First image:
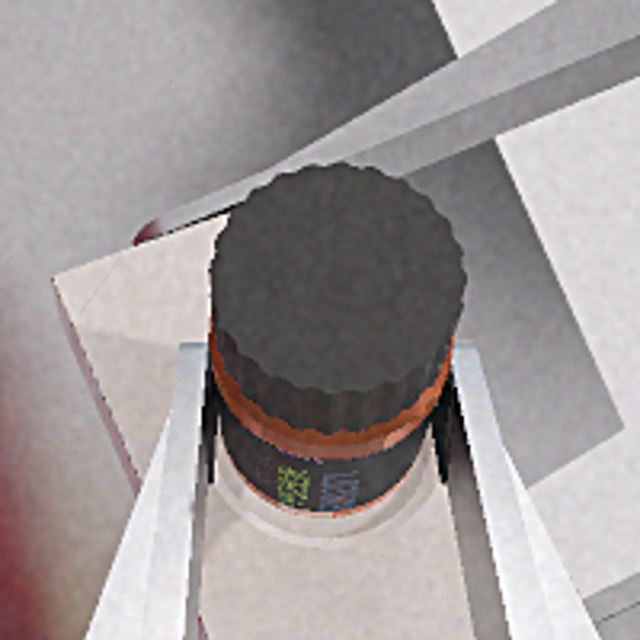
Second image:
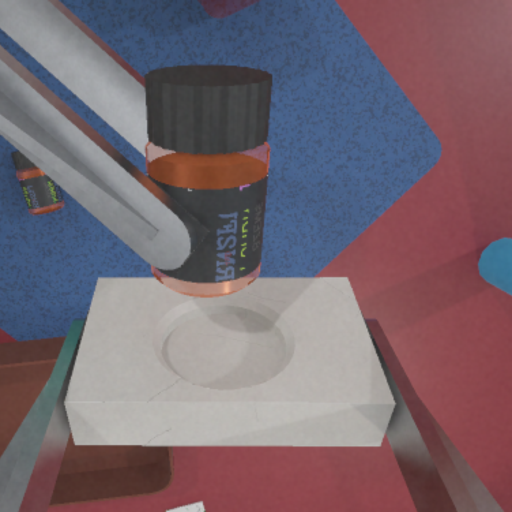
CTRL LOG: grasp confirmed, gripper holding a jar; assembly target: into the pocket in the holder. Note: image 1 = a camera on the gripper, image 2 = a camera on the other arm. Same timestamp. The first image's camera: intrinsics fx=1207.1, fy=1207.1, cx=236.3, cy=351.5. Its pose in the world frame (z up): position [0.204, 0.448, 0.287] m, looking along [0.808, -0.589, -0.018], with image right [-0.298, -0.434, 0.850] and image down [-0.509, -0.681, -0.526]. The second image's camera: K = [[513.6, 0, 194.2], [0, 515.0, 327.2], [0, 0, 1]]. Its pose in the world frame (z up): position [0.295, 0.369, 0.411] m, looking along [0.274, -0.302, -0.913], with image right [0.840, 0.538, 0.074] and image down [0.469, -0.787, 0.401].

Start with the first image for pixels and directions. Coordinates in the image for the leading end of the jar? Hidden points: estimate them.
(321, 424)
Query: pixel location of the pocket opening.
(322, 425)
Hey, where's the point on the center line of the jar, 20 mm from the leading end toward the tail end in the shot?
(327, 367)
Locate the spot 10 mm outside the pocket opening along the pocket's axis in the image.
(331, 399)
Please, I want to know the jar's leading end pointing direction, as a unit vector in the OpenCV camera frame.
[0.03, 0.39, 0.92]
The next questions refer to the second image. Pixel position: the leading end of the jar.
(205, 273)
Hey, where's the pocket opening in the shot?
(223, 337)
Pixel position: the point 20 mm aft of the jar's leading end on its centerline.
(206, 196)
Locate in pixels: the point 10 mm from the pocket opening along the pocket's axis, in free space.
(224, 307)
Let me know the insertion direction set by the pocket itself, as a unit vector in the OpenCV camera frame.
[0.01, 0.77, 0.64]
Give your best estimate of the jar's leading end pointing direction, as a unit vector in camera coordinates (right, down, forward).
[0.00, 0.82, 0.57]
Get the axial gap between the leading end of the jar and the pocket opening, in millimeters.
17.0
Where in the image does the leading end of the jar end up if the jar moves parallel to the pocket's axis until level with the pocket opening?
(205, 326)
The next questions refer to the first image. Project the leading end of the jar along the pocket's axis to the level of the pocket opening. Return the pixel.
(307, 465)
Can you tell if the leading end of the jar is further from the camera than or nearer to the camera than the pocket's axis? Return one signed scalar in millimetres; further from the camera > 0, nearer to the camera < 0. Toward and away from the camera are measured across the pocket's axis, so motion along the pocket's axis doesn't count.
-6.8
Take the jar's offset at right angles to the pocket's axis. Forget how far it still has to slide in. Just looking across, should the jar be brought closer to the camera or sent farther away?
farther away
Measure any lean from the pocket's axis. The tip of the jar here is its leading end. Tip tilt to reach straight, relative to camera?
3° toward the camera.
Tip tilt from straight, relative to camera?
3° away from the camera.
